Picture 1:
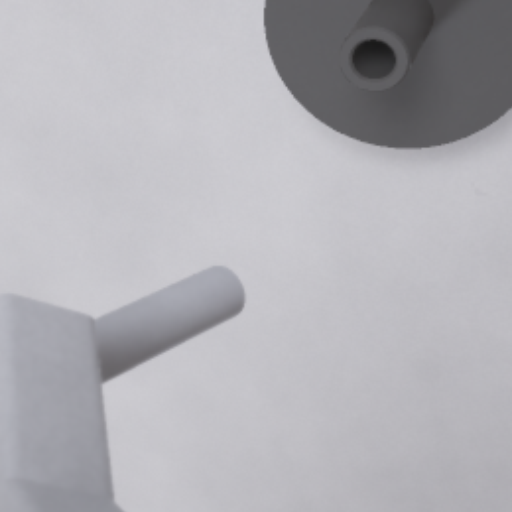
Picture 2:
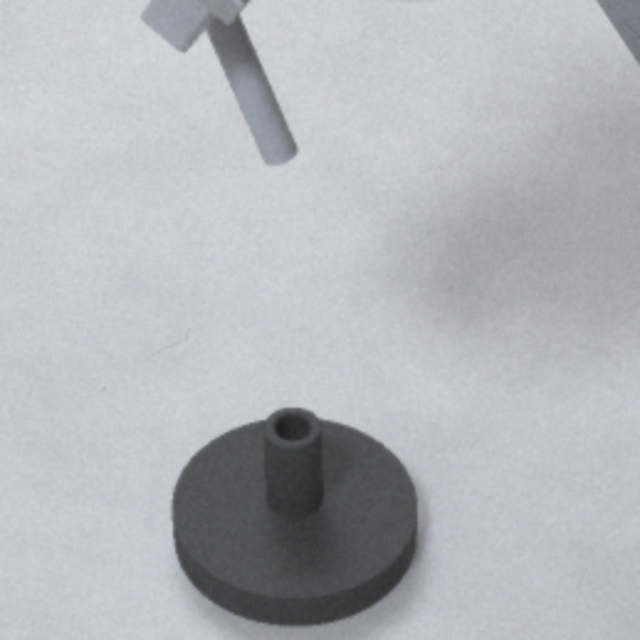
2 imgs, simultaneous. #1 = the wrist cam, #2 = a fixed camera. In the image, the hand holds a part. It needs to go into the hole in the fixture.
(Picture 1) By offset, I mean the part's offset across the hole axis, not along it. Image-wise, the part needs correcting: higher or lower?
Higher

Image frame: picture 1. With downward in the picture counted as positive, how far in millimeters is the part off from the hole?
+1 mm

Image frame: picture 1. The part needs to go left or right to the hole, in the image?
Right

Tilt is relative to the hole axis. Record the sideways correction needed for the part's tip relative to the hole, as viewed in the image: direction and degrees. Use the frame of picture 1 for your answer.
Left, 19.4°

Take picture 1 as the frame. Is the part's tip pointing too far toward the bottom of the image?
Yes

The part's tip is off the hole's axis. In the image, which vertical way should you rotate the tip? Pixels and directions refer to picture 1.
Up

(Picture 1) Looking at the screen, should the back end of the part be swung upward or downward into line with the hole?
downward
